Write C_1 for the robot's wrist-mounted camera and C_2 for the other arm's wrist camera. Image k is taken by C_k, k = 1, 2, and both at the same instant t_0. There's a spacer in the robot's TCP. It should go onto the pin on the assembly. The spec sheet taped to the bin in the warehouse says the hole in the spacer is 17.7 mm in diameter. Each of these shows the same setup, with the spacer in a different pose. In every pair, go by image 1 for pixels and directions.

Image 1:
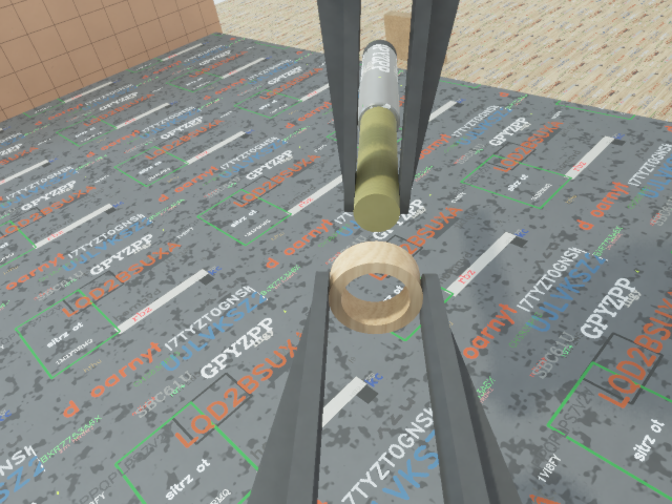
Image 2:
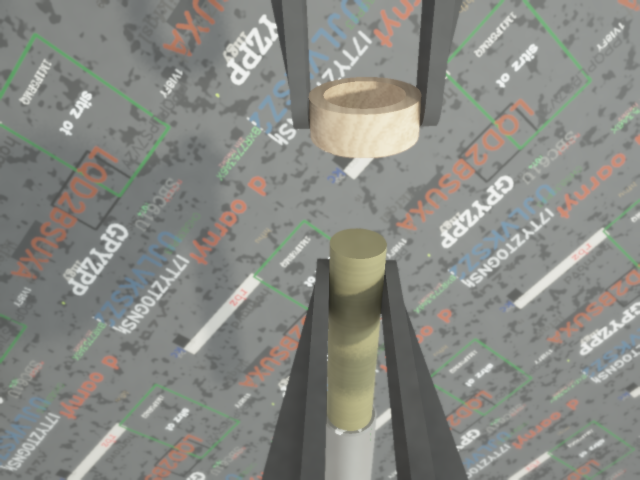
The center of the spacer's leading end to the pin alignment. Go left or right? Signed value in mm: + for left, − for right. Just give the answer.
-0.2
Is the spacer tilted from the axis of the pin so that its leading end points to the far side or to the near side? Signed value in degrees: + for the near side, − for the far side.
-3
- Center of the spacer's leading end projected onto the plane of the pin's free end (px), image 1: [375, 218]

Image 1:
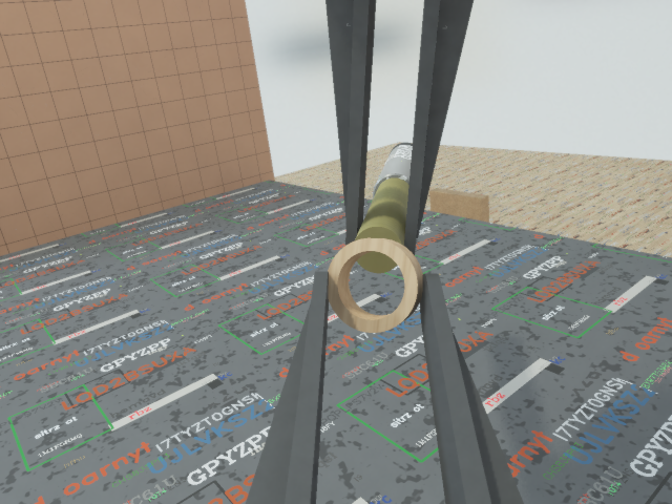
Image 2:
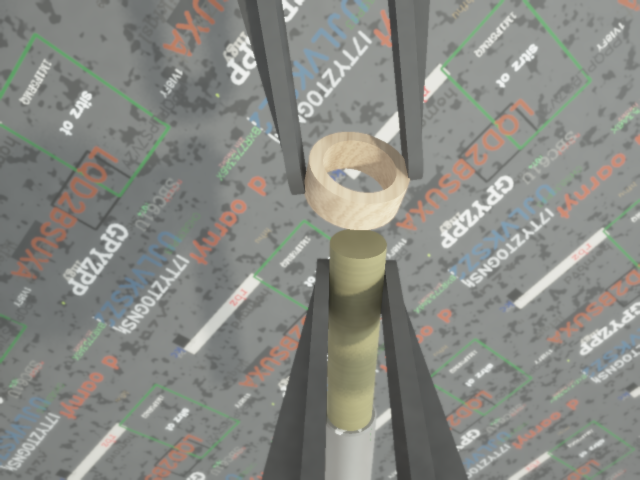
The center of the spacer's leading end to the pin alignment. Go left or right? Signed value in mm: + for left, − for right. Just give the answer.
+3.0
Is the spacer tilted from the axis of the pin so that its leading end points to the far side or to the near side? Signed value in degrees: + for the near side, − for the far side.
-16
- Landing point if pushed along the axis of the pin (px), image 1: [383, 267]

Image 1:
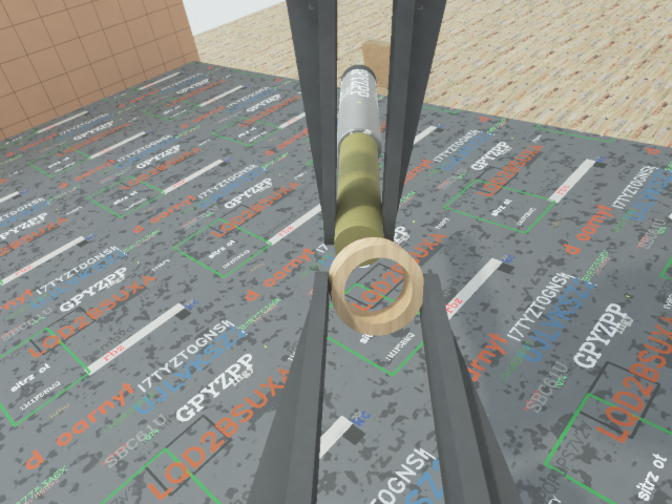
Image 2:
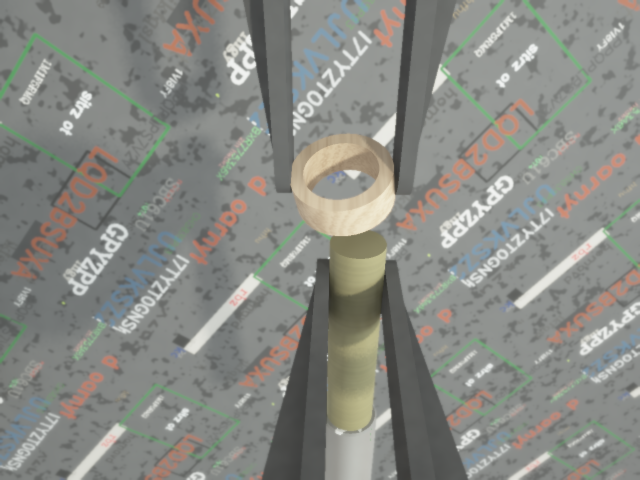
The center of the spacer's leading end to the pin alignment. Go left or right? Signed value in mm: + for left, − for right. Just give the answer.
+3.4
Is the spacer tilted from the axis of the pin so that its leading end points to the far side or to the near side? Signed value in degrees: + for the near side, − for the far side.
-22
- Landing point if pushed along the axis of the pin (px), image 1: [371, 255]
